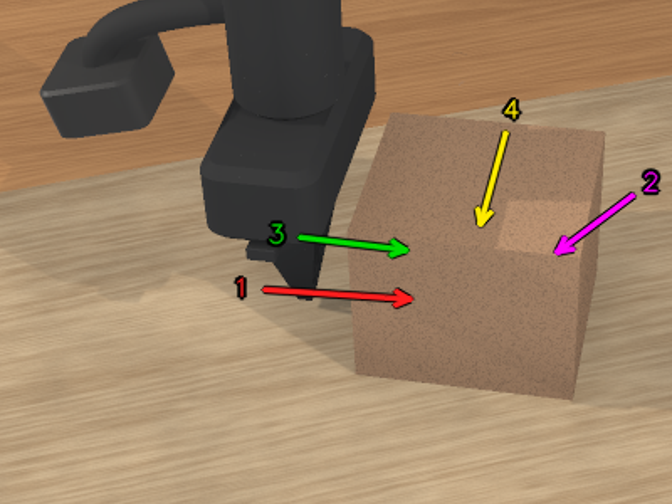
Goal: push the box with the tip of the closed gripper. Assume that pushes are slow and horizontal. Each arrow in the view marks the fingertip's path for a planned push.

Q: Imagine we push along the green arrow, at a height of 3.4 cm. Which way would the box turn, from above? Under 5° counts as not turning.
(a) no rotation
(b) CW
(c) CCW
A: a
